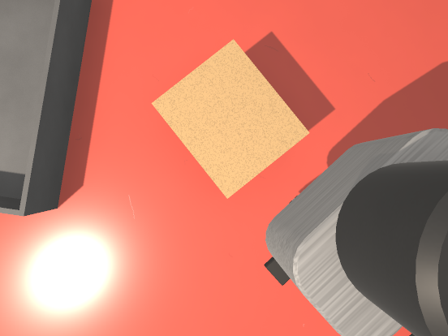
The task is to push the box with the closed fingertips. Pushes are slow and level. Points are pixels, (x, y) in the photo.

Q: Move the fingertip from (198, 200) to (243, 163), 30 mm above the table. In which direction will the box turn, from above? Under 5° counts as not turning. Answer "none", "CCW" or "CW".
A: CCW
